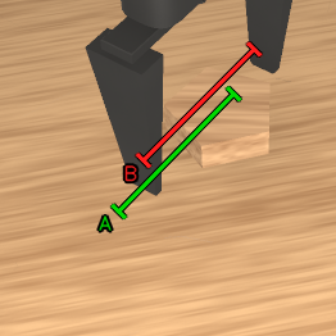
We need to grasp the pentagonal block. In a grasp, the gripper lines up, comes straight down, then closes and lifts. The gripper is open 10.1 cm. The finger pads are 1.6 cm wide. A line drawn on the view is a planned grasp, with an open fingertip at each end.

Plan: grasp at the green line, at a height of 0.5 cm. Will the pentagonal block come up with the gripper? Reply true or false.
false
